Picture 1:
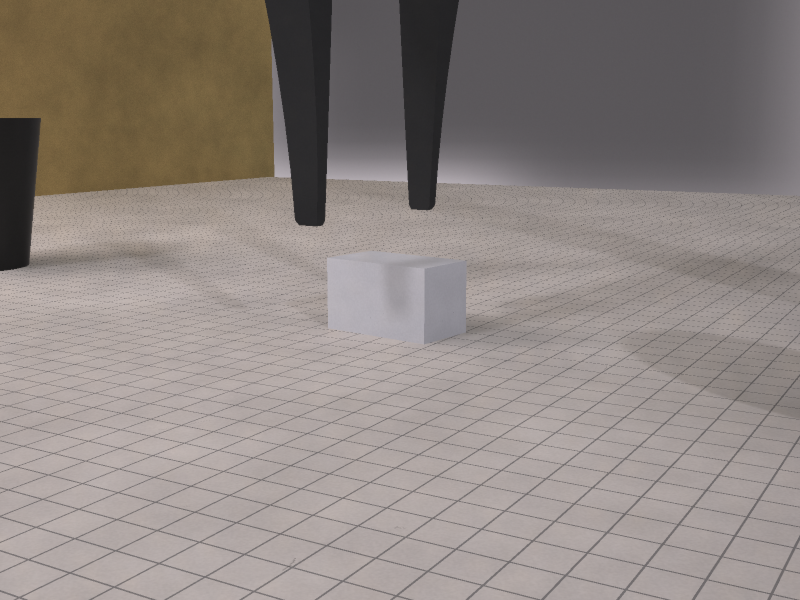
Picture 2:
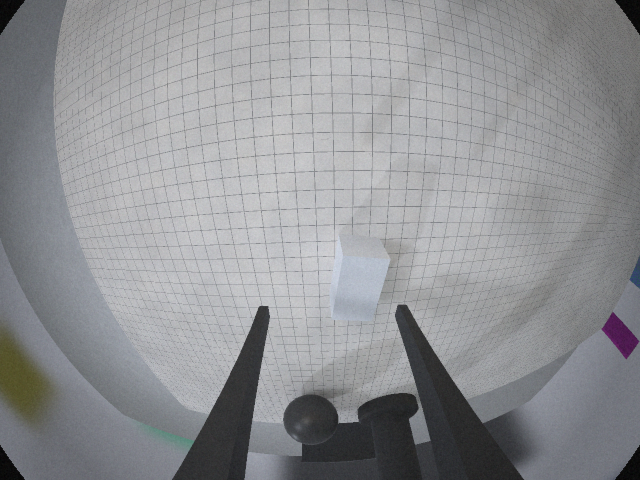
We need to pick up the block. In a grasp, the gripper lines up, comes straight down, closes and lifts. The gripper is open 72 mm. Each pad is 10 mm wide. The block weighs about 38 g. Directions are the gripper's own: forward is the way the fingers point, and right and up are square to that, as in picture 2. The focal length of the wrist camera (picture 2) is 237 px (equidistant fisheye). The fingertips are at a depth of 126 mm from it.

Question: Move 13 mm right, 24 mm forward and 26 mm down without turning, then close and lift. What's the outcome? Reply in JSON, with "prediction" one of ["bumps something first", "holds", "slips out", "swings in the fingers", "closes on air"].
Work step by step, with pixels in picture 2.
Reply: Open fingertips: [296, 315] and [397, 313]
Their height above the table: 25 mm
Way in: clear.
The fingers overlap it by 5 mm from their tips.
Width at the pads: 28 mm
Once gripped, the pads press on it head-on.
Weight: about 38 g
Center of mass: [355, 278], 24 mm horizontally from the middle of where it's gripped
The pads can hold that.
Answer: {"prediction": "holds"}
